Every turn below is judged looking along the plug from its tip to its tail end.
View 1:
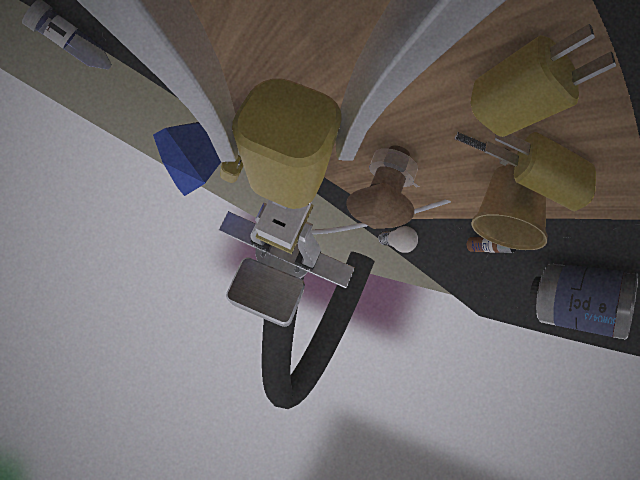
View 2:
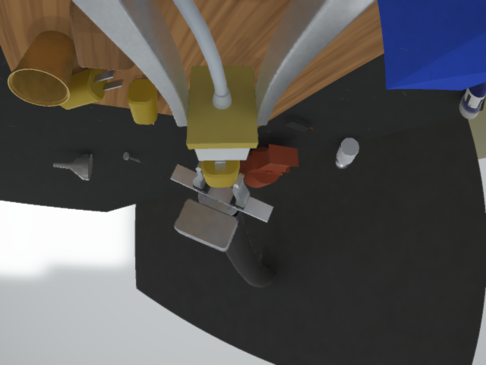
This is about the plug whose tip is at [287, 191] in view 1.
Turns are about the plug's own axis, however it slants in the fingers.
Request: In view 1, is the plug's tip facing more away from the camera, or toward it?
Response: Away
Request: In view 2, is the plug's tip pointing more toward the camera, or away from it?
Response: Toward
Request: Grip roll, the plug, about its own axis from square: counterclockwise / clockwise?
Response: Counterclockwise
